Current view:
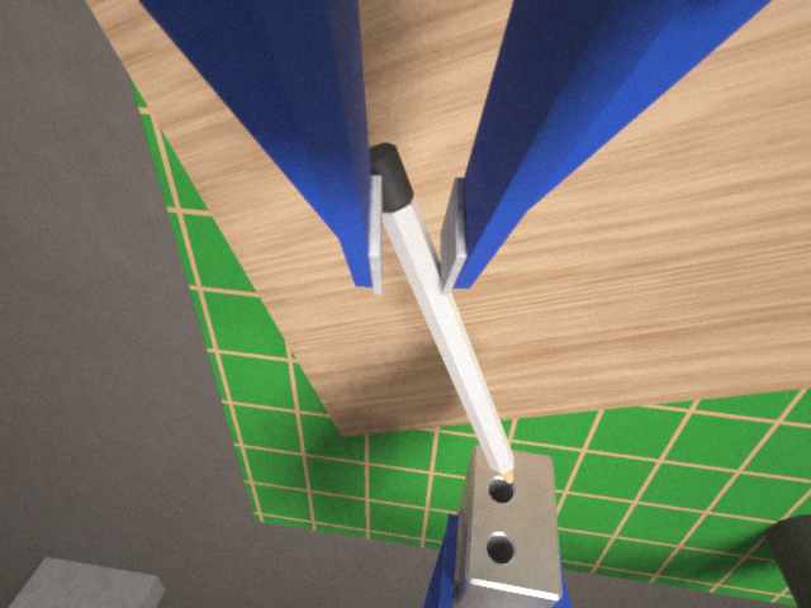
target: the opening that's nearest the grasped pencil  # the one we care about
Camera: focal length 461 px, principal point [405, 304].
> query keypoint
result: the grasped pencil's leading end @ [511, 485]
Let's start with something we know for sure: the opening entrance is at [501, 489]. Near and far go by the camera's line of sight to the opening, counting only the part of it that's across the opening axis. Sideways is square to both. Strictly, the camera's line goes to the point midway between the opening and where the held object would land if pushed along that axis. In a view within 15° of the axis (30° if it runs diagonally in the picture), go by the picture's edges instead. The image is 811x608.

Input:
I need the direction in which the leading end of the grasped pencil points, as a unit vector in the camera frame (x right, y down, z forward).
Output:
[0.35, 0.76, 0.55]

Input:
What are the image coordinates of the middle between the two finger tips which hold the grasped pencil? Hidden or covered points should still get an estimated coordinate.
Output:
[411, 263]

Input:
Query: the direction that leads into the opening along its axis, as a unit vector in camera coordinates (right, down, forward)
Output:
[-0.03, 0.72, 0.69]

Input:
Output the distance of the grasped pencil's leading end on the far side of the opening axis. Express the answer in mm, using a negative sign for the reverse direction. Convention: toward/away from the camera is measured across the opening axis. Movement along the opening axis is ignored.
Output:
-2.9

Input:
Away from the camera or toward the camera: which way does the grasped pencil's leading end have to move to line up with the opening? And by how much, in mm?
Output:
Away, 2.9 mm

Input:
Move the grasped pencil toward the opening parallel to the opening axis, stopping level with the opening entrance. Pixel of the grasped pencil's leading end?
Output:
[505, 499]

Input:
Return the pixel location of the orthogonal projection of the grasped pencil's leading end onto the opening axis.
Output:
[507, 475]

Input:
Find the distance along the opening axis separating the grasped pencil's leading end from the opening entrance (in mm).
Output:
12.4 mm

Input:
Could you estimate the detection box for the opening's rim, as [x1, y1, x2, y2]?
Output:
[489, 478, 513, 502]

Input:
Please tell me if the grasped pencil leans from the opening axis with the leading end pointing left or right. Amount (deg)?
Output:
Right, 23°

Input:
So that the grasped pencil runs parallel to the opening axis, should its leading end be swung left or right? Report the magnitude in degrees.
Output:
Left, 23°

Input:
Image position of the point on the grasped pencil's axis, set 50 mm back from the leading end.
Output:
[476, 398]
